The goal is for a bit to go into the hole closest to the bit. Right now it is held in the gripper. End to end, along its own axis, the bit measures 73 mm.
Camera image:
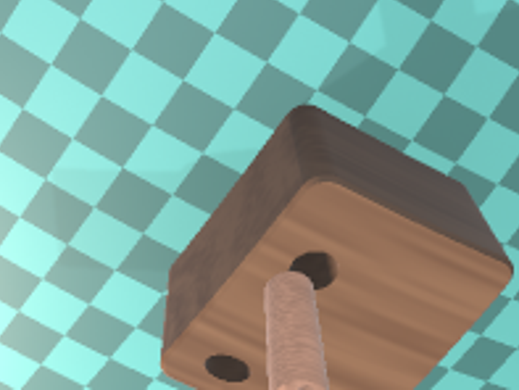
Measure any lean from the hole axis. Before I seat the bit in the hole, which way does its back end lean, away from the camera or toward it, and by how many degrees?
Toward the camera, by 4.1 degrees.

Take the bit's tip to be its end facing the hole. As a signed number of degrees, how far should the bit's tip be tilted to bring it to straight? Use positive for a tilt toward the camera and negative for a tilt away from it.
+4.1°

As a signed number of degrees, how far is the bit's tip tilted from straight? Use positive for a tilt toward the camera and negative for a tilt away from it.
-4.1°

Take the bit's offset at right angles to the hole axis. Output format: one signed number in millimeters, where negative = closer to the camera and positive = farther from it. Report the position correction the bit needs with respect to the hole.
-1.2

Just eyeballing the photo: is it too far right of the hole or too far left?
It's too far left.

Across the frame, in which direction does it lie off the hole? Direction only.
left
